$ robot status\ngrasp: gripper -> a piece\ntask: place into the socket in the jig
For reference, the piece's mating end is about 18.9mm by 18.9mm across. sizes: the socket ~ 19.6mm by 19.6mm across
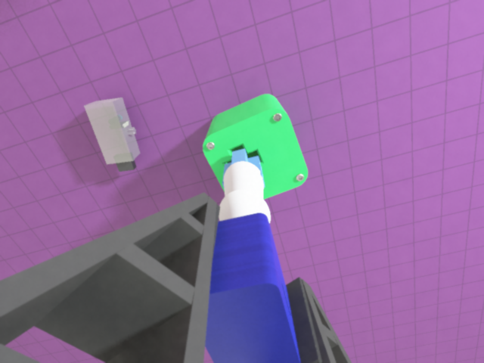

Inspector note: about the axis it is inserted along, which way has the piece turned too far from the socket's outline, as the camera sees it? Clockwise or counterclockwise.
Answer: clockwise

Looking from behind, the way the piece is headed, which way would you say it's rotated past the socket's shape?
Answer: Clockwise.

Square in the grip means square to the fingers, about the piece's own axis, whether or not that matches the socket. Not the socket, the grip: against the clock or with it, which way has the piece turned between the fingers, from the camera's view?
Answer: with

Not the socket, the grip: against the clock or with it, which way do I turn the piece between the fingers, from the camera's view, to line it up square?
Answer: against
